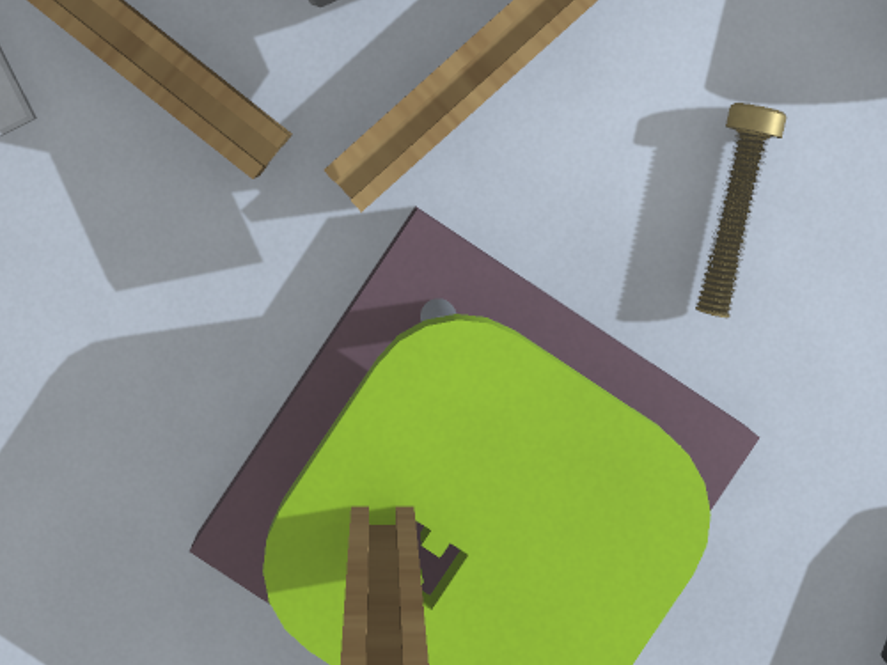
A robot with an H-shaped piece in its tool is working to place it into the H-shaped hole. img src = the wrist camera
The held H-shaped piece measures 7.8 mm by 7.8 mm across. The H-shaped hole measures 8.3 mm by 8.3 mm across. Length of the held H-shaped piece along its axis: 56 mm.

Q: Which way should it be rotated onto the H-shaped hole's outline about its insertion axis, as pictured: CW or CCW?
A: CW
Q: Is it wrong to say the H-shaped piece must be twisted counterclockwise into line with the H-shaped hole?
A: Yes
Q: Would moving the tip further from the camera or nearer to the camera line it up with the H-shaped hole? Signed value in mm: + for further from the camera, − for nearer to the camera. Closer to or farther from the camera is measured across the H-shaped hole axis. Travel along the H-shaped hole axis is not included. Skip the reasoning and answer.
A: 4
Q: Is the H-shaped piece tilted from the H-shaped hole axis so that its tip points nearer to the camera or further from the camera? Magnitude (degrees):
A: 0°
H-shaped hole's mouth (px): (422, 564)
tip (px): (382, 537)
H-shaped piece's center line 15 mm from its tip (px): (383, 593)
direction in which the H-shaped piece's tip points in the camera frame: [-0.01, -0.02, 1.00]
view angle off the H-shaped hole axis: 24°
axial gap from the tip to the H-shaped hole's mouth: 0 mm
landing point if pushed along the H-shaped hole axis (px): (382, 537)
